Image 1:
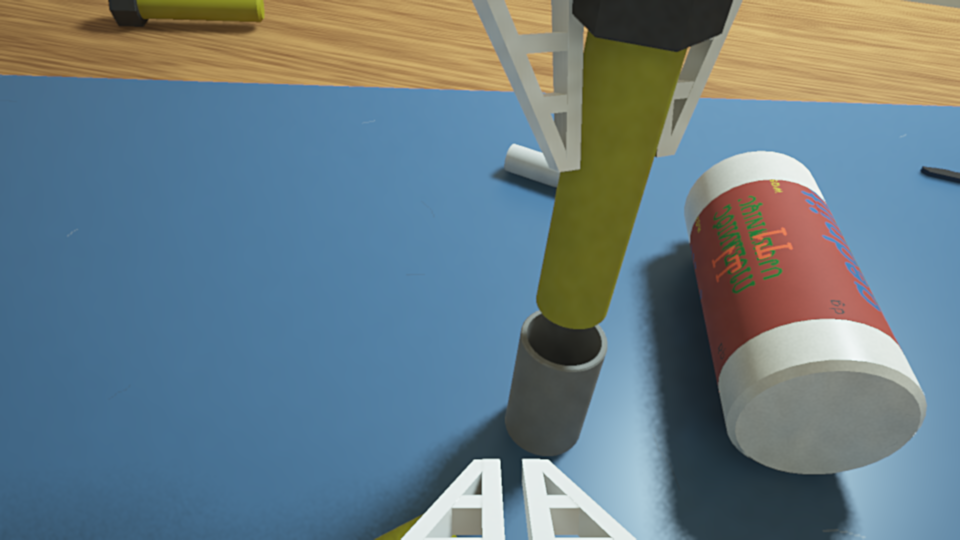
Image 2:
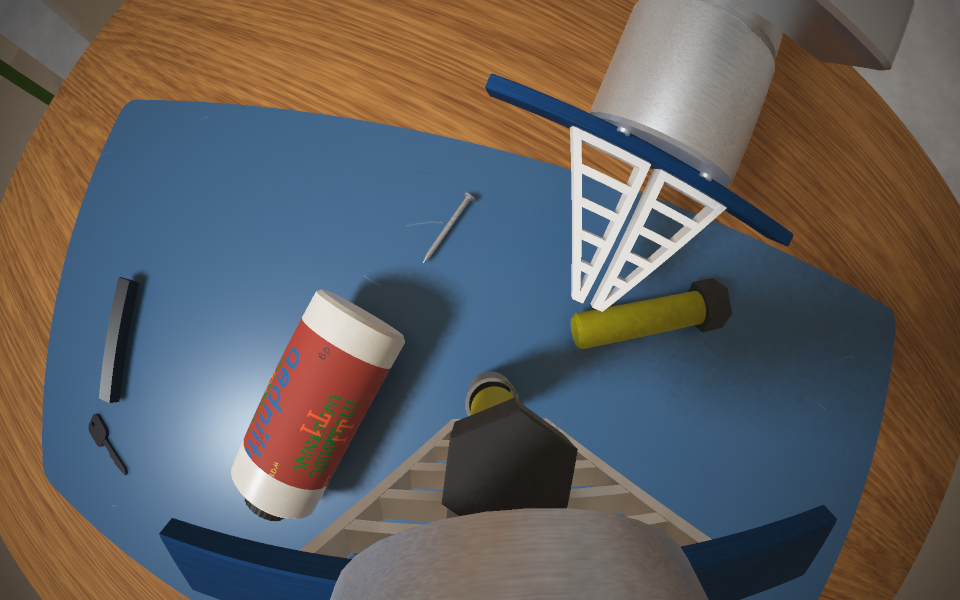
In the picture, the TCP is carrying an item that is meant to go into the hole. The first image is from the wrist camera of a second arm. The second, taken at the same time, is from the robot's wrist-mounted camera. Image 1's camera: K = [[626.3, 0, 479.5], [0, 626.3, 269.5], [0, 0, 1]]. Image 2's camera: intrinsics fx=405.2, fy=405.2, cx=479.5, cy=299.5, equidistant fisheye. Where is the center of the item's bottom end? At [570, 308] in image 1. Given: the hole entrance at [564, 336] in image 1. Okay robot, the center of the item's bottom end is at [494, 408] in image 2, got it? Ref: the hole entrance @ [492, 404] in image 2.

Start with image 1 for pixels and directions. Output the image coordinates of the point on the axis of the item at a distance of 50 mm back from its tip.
[614, 130]
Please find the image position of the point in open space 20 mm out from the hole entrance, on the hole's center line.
[578, 280]
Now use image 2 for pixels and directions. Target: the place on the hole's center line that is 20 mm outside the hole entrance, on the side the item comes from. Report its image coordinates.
[494, 412]
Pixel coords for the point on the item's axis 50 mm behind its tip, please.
[500, 436]
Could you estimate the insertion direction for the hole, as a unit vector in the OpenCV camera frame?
[0.00, 0.11, 0.99]
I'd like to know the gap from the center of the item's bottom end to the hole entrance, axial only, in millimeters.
10.6 mm
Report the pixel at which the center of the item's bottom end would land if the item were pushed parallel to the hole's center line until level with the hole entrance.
[493, 404]
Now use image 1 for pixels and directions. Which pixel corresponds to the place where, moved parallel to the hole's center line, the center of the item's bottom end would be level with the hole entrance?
[563, 337]
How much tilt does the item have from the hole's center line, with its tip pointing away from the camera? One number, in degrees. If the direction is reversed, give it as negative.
0
